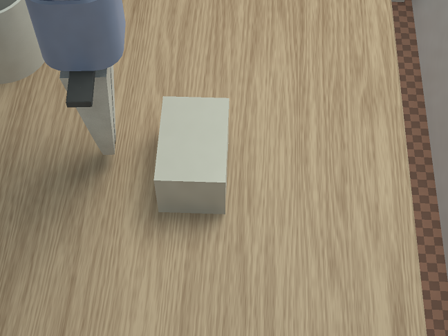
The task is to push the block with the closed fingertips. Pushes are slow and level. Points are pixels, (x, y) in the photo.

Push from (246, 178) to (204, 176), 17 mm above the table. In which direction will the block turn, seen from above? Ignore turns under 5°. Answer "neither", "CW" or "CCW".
CW
